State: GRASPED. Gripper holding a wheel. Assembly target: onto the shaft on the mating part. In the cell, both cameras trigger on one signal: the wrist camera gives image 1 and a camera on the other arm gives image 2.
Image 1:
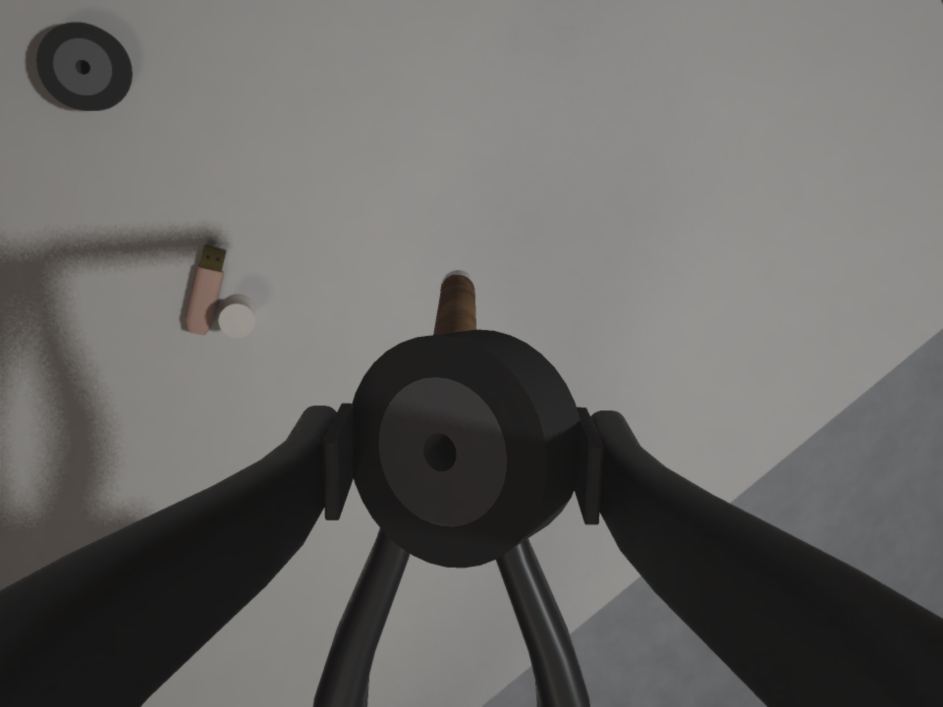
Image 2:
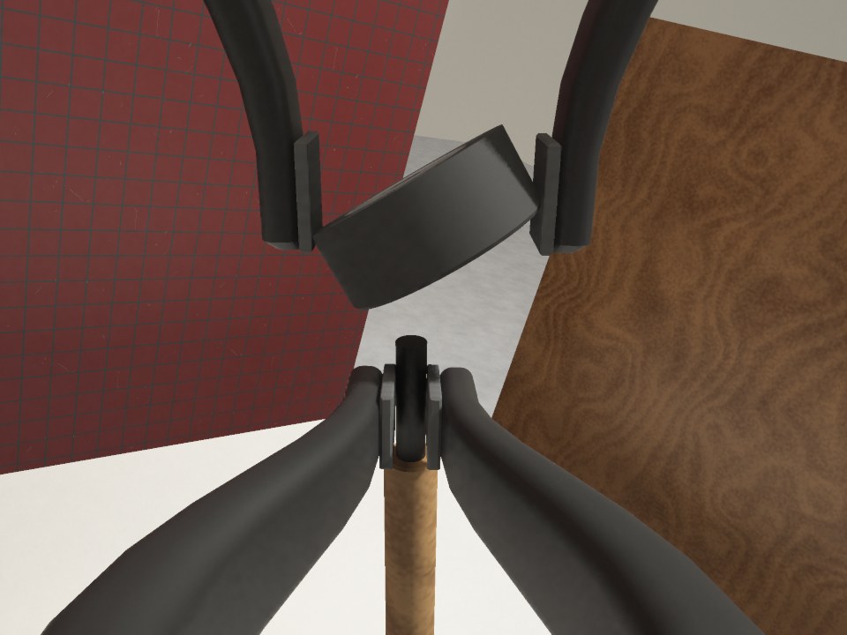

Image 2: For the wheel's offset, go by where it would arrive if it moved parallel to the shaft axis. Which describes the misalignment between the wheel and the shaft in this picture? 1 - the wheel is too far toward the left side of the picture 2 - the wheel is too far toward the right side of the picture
2
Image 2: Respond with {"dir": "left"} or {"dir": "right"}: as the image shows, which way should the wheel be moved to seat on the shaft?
{"dir": "left"}
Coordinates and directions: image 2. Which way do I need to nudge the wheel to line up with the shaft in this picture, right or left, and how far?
Left, 7 mm
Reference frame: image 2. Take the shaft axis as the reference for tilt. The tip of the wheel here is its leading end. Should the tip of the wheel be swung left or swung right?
It should be swung left.
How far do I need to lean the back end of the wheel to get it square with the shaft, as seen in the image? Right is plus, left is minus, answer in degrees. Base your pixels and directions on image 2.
30°
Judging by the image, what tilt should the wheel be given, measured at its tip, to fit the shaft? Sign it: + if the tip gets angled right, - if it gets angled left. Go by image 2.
-30°
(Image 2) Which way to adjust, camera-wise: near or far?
Far.
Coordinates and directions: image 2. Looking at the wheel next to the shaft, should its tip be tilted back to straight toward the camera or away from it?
Its tip should be tilted back away from the camera.
